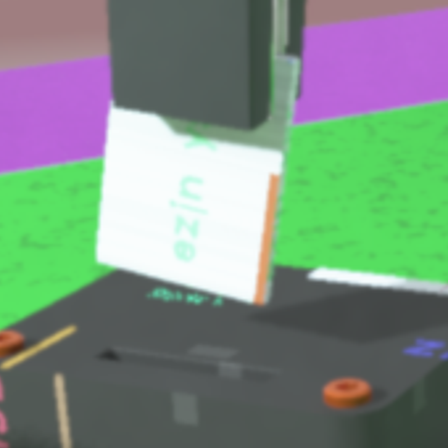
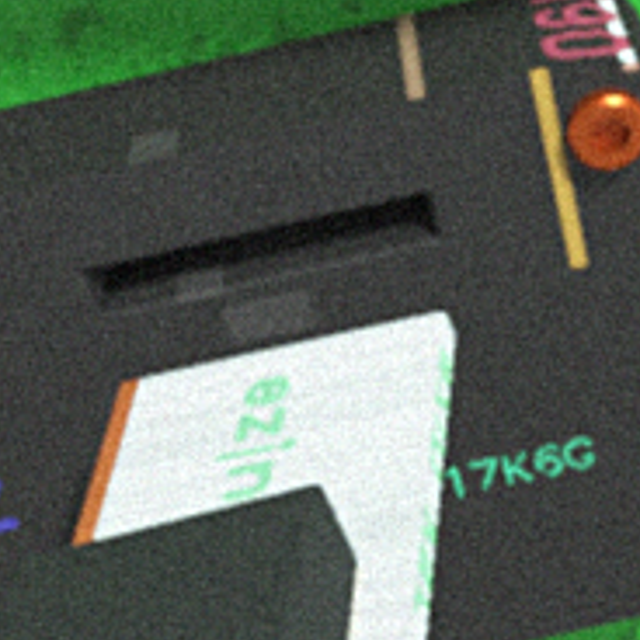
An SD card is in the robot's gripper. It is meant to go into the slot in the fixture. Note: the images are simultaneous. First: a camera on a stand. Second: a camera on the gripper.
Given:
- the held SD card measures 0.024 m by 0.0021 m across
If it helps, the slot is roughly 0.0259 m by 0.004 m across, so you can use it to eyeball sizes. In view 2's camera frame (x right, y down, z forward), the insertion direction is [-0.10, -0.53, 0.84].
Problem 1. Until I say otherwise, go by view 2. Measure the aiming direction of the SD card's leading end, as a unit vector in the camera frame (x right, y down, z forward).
[0.05, -0.63, 0.78]

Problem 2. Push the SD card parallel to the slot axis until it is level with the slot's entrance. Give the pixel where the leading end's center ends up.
(284, 278)

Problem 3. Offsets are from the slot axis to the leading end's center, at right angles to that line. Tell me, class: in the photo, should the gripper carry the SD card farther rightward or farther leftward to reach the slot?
It should carry it farther leftward.

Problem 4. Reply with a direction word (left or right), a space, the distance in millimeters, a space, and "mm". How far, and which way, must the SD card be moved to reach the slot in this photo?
left 1.6 mm

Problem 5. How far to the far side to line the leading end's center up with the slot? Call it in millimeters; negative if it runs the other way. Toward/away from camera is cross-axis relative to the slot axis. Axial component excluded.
-2.0

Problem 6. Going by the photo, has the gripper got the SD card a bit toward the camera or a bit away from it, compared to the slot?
A bit away from the camera, 2.0 mm.

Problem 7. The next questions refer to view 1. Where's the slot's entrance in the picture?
(186, 364)

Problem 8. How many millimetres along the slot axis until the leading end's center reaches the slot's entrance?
10.6 mm

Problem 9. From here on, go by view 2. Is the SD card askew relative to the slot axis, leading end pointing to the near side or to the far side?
Near side

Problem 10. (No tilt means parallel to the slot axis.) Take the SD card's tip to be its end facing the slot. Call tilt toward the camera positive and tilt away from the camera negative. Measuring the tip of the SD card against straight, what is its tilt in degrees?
+7°

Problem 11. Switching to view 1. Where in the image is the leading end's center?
(182, 281)

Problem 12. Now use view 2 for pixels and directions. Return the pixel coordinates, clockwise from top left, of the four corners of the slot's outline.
(83, 272), (427, 192), (439, 238), (100, 316)

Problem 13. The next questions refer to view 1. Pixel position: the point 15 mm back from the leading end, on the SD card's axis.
(194, 170)

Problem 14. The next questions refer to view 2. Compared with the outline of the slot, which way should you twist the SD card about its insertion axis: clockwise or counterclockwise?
Twist it clockwise.

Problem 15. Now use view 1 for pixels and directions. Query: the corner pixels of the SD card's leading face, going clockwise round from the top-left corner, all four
(96, 261), (103, 258), (268, 301), (262, 305)

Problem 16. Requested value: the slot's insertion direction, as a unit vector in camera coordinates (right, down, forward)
[0.02, 0.91, 0.42]

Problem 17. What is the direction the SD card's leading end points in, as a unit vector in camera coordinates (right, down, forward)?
[-0.16, 0.90, 0.41]

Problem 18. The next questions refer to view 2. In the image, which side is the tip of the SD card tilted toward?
Right

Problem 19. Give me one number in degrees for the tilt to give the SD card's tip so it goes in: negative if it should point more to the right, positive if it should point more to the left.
+8°

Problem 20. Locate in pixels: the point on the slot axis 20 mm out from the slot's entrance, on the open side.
(261, 414)

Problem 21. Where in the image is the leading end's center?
(285, 358)

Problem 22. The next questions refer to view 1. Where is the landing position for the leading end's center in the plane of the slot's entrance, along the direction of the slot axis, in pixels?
(188, 357)

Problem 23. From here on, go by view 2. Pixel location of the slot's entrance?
(262, 255)

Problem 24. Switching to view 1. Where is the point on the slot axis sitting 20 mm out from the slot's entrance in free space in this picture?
(174, 217)

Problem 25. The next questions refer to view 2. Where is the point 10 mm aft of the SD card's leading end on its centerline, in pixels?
(265, 457)

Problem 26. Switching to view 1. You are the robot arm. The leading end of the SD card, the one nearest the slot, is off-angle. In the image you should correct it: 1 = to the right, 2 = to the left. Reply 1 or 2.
1
